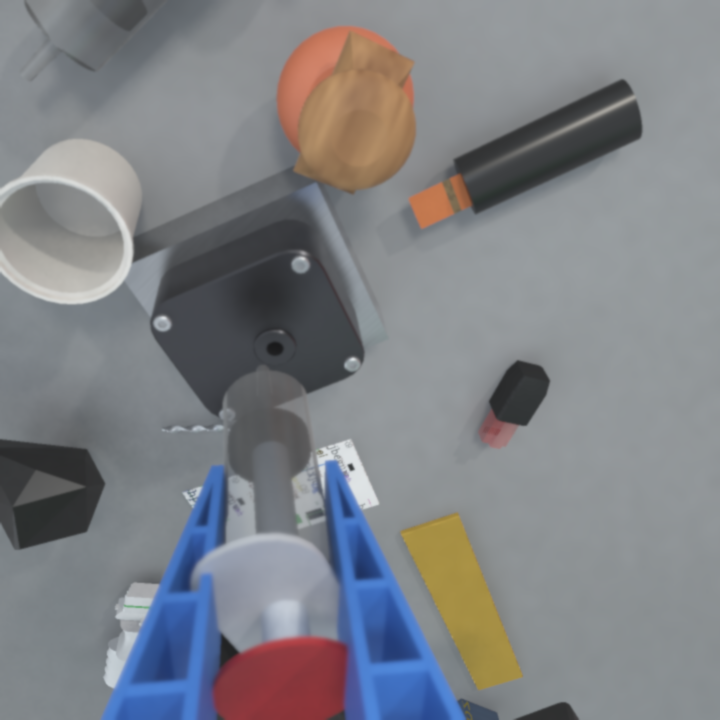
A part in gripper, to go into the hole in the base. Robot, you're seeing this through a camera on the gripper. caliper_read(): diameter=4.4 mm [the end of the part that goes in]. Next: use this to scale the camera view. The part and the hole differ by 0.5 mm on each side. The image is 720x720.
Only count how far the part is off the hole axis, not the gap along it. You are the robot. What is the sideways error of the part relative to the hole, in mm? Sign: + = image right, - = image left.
-4 mm
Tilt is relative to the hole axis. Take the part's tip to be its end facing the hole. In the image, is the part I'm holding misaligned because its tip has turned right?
No
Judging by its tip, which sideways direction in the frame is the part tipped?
Left
